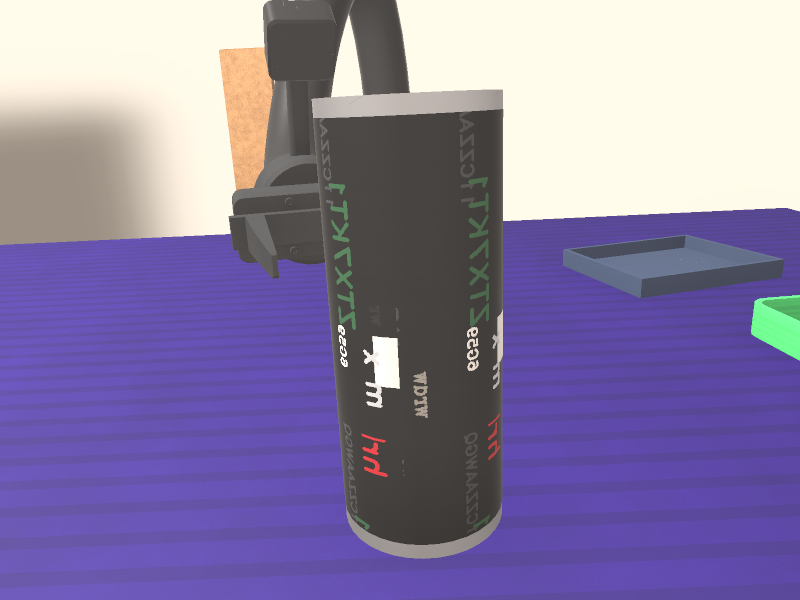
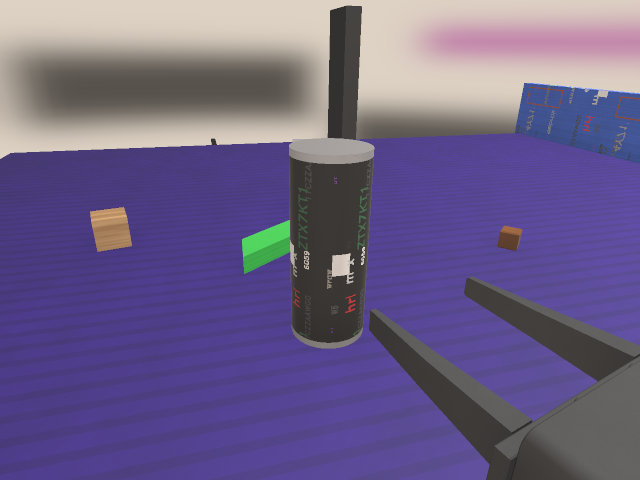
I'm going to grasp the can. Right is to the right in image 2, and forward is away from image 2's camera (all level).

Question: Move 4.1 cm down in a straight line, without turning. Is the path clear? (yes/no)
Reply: no
